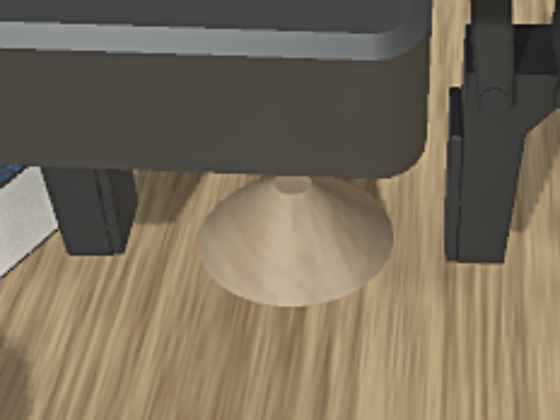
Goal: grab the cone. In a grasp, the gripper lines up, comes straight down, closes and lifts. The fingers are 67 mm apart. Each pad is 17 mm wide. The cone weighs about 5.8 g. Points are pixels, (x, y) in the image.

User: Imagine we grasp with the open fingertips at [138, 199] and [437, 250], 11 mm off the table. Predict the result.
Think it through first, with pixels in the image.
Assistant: Way in: clear.
The fingers overlap it by 5 mm from their tips.
They meet a corner or a slope.
That's too steep for friction to hold.
Answer: It slips out of the fingers as they lift.
